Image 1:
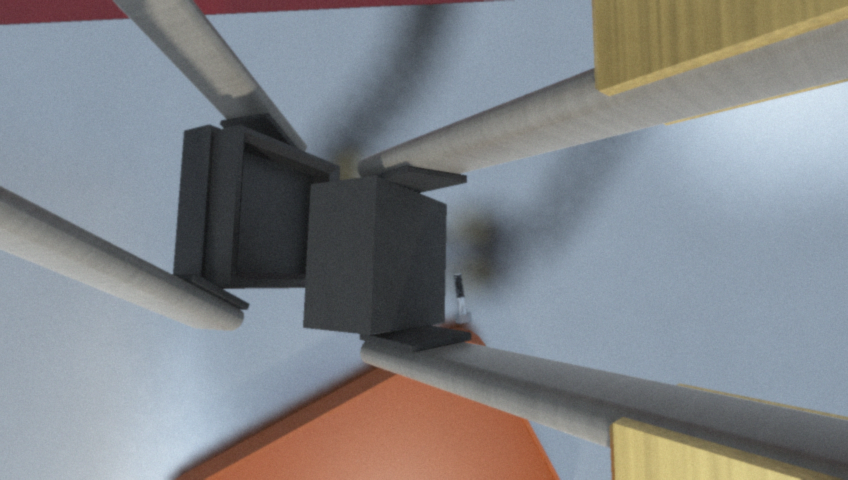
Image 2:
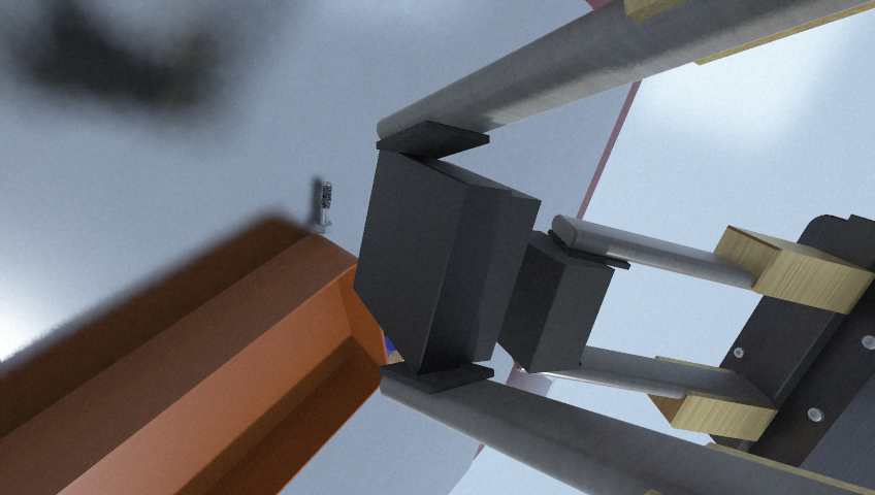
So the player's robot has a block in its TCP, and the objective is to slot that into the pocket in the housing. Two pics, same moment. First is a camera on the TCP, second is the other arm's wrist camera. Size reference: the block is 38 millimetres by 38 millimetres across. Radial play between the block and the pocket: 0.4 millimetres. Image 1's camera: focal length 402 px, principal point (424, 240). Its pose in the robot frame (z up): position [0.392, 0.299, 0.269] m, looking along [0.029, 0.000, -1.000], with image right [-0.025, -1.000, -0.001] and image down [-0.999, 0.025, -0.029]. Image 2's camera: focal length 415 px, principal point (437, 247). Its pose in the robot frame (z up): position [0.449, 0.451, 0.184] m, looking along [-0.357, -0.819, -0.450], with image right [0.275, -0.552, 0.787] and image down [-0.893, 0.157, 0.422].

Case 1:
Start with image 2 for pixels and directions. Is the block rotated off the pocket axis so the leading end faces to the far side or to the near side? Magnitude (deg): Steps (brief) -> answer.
Leading end at (511, 294)
20 mm back along its center line: (553, 295)
If it were straight, that would be at (551, 293)
The difference has a component of 2.4 px to the near side
At about 2.07 px/mm, that's 2.4 / 2.07 = 1.2 mm
Its back end leans asin(1.2 / 20) = 3° that way, so its leading end points to the far side
=> Far side, 3 degrees

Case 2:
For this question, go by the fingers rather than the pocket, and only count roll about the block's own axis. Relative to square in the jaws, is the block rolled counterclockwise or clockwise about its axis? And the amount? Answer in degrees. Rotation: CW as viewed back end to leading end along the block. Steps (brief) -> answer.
Across its leading end, its midline runs from (495, 341) to (527, 243)
Square in the fingers, that would run from (493, 339) to (530, 244)
So it's rolled about 5° clockwise
=> Clockwise, 5 degrees

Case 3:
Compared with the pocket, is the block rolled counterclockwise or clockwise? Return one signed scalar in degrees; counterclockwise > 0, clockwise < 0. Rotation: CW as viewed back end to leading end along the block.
-1

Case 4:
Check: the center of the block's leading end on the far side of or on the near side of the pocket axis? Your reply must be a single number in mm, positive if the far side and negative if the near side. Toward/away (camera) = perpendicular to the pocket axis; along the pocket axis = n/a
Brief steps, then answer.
Image 2: leading end at (511, 294), pocket at (466, 251)
Image 1: leading end at (353, 259), pocket at (294, 215)
Let g be the gap along the axis, d the offset away from image 2's camera, and s the offset downward in image 2
s ≈ 13.5 mm
In image 2 it looks 16.0 mm out along the axis: 0.81 g - 0.59 d + 0.04 s = 16.0
In image 1 it looks 15.6 mm out along the axis: 0.72 g + 0.56 d - 0.42 s = 15.6
Solving: g = 24.1 mm, d = 6.9 mm
=> +6.9

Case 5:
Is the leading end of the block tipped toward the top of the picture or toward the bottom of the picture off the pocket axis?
Up

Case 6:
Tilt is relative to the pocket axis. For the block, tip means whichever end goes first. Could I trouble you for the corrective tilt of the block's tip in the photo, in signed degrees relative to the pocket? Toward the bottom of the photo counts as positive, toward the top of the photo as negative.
+2°
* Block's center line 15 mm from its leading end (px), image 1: (393, 258)
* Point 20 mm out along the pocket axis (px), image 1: (342, 211)
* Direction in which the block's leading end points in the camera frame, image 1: [-0.86, 0.03, 0.50]
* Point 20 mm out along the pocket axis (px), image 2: (515, 254)
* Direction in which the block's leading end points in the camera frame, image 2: [-0.87, -0.08, -0.48]
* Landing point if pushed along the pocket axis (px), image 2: (453, 295)
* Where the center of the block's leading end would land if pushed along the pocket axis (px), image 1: (293, 260)
